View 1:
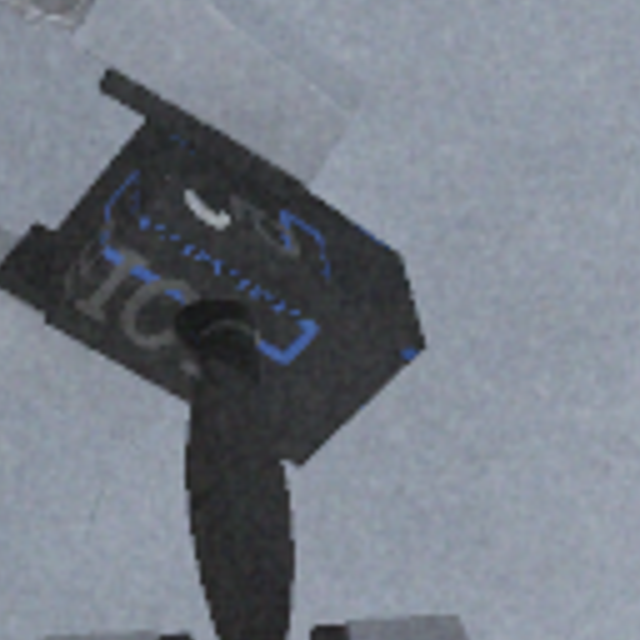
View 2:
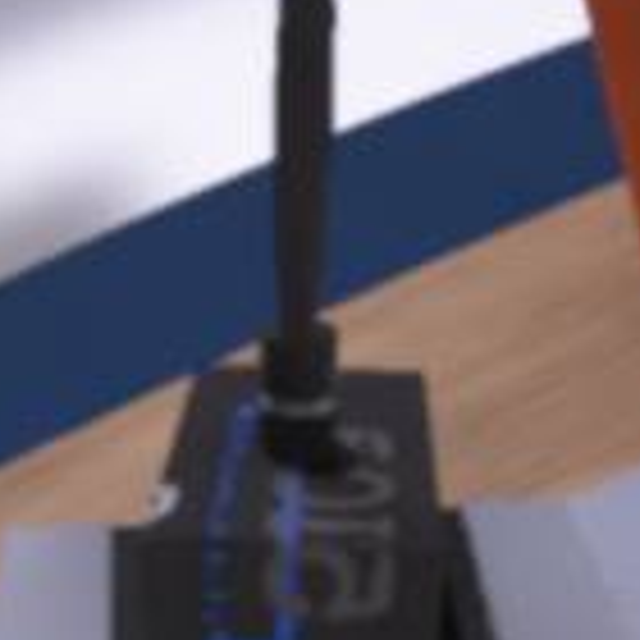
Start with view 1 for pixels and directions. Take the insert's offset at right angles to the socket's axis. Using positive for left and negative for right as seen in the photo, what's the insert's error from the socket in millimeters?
-1.8 mm
